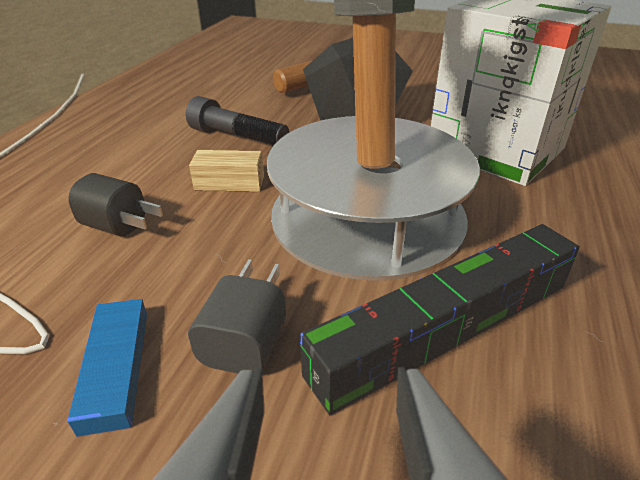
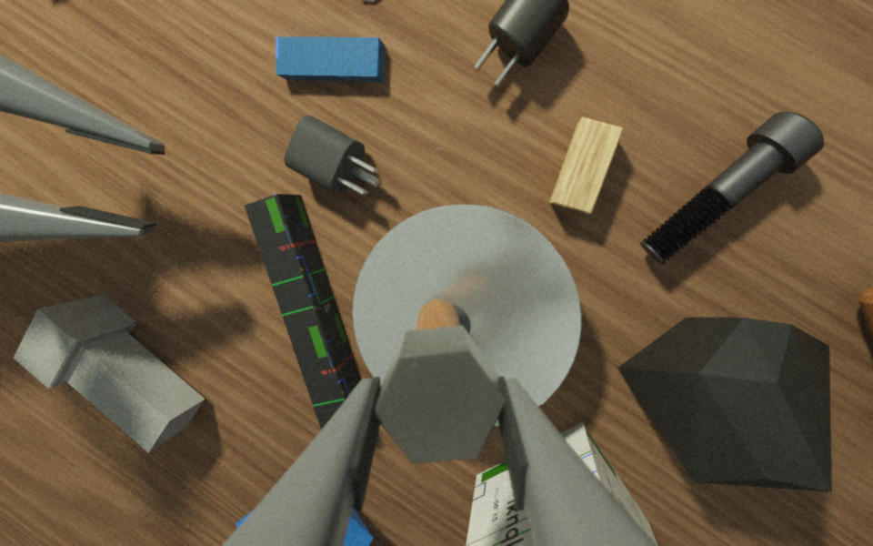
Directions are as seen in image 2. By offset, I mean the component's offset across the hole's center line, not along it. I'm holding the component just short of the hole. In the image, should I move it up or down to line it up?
down
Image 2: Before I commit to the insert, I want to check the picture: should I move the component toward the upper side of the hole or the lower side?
Move it toward the lower side in the picture.
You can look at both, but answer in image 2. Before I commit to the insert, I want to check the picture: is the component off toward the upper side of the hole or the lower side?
It's off toward the upper side in the picture.
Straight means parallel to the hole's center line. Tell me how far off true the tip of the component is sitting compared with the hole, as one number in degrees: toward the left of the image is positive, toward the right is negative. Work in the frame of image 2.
11.1°
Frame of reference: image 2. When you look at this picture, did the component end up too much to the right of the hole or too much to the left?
left
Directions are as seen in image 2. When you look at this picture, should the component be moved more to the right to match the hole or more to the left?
right
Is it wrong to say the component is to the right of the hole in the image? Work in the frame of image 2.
Yes
